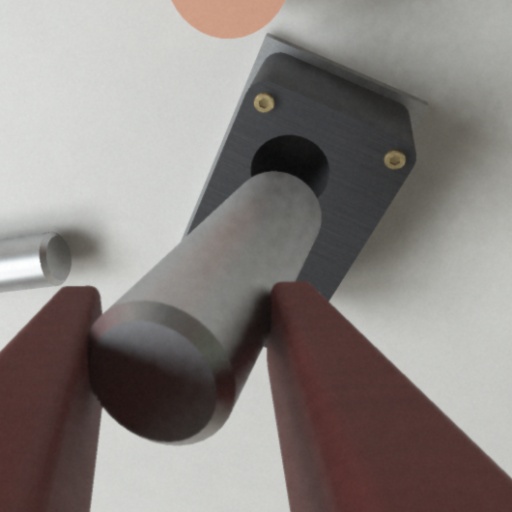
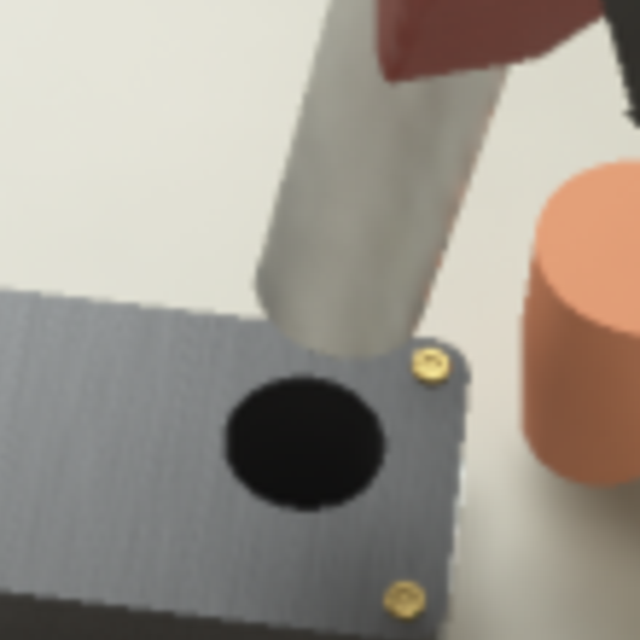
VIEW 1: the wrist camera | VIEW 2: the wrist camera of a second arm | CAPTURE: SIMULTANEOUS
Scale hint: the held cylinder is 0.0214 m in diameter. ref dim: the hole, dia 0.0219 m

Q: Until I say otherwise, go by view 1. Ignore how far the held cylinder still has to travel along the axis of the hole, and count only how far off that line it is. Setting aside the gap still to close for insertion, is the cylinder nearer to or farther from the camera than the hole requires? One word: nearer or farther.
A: nearer

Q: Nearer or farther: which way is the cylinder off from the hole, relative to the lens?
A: Nearer
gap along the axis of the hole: 29.1 mm
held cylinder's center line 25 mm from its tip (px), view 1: (251, 248)
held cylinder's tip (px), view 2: (335, 306)
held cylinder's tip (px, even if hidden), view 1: (277, 213)
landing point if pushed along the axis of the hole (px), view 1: (290, 165)
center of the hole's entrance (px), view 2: (304, 442)
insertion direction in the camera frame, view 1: [0.24, -0.50, 0.83]
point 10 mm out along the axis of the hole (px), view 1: (285, 187)

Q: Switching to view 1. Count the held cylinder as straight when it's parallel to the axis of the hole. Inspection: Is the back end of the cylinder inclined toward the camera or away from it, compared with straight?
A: The back end is inclined 9° toward the camera.

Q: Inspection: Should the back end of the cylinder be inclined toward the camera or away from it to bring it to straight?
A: The back end should be inclined 9° away from the camera.
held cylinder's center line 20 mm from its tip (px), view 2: (373, 184)

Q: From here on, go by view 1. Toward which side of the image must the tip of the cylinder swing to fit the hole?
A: Left
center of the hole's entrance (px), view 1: (289, 172)
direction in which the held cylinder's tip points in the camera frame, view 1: [0.33, -0.32, 0.89]
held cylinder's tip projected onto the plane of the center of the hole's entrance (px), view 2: (319, 440)

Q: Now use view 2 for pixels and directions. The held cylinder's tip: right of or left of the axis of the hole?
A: right

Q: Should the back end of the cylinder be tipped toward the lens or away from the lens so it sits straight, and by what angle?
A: Toward the lens, 9°

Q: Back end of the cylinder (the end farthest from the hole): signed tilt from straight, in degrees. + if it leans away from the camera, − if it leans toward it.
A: 9°
